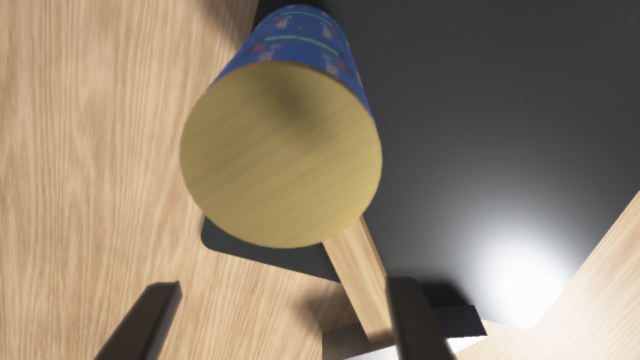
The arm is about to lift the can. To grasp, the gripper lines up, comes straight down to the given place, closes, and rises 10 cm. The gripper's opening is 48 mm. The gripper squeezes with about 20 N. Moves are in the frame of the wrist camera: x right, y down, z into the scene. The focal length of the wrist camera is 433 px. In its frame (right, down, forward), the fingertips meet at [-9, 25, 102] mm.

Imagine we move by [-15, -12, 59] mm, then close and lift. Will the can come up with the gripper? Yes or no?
No

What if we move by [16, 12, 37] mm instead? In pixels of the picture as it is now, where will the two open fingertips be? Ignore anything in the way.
[266, 297] and [415, 293]

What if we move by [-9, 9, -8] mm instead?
[129, 340] and [350, 335]

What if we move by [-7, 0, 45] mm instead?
[203, 255] and [345, 251]
